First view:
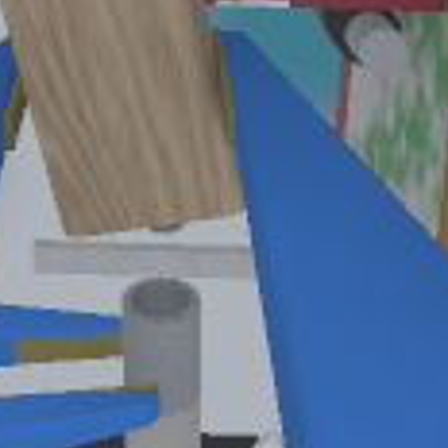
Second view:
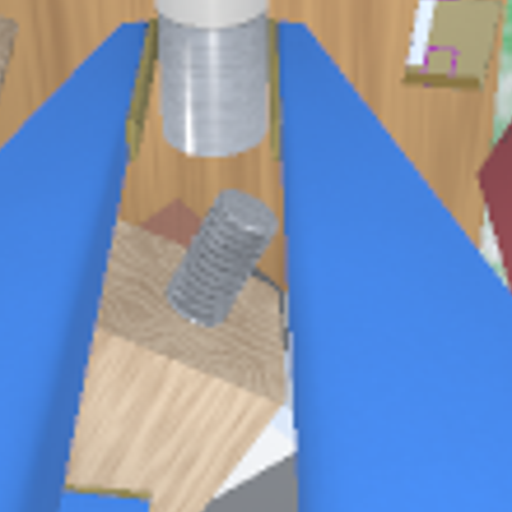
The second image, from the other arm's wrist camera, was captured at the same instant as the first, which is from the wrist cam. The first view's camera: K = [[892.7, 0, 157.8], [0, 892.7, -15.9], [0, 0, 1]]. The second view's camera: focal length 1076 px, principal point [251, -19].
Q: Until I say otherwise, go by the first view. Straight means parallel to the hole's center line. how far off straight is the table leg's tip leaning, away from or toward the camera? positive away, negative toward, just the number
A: +27.4°
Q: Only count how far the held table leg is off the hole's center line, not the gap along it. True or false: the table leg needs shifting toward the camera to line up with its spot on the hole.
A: True
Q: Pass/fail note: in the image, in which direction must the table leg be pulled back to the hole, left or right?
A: Left
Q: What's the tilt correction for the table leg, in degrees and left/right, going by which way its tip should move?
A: 8.8° left
